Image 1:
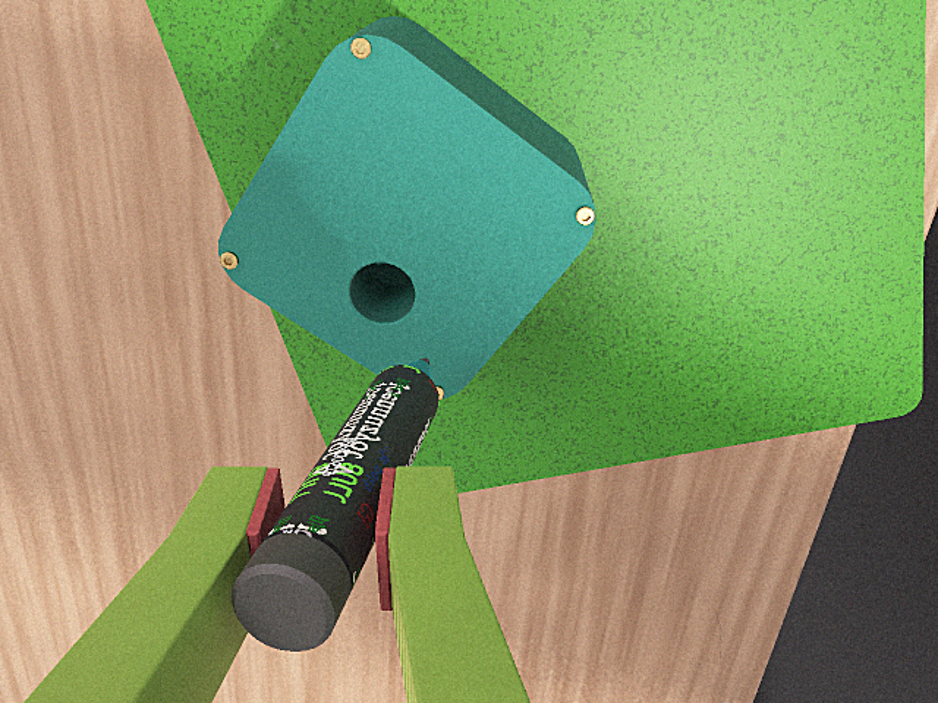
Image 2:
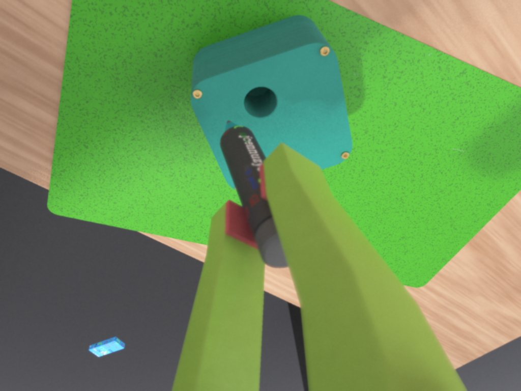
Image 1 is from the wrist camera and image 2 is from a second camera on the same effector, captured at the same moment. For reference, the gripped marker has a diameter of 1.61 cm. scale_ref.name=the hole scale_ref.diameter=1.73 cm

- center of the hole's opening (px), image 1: [382, 294]
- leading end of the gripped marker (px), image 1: [425, 360]
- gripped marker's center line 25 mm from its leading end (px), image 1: [400, 404]
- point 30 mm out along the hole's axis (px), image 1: [363, 347]
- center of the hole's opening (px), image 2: [260, 103]
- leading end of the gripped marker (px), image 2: [228, 121]
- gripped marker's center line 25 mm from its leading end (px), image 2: [239, 146]
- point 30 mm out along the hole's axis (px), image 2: [267, 132]
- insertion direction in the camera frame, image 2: [-0.11, -0.63, 0.77]
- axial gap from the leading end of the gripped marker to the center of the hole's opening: 0.0133 m
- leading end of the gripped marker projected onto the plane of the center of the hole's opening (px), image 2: [227, 109]
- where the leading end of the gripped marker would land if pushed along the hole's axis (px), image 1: [430, 336]
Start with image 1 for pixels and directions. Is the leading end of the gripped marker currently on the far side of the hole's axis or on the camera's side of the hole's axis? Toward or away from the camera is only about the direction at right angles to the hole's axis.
far side
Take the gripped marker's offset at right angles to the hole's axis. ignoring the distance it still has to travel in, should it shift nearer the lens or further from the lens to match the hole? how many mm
nearer the lens, 8.5 mm
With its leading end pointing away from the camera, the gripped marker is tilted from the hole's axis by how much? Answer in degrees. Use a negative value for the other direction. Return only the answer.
+3
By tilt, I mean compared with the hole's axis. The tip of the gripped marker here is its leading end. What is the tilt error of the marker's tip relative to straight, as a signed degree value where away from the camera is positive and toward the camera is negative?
+3°
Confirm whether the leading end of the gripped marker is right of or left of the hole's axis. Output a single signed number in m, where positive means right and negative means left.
+0.0153
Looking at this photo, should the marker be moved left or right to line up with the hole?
It should be moved left.
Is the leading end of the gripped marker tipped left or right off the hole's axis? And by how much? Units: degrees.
9° right
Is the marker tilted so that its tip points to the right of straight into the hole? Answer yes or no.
yes
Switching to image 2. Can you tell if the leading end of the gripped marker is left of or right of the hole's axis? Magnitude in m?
0.0174 m left
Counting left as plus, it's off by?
17.4 mm
